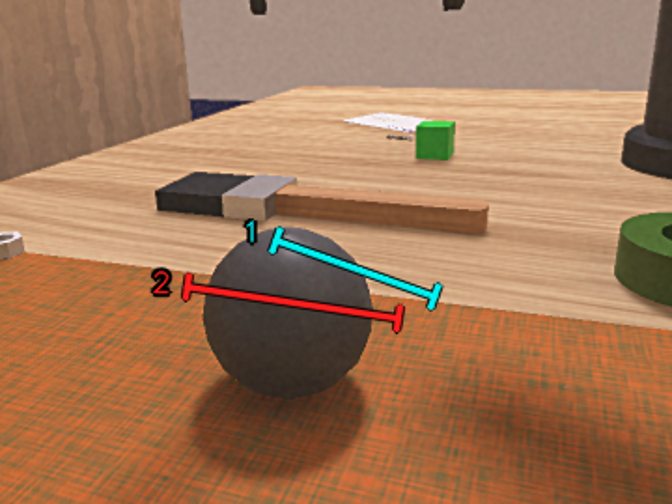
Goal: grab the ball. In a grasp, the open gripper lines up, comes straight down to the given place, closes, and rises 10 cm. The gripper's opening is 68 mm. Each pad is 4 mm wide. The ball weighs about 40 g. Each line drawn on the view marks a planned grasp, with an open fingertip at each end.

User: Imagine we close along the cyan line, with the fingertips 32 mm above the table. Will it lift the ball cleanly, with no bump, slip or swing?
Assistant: No
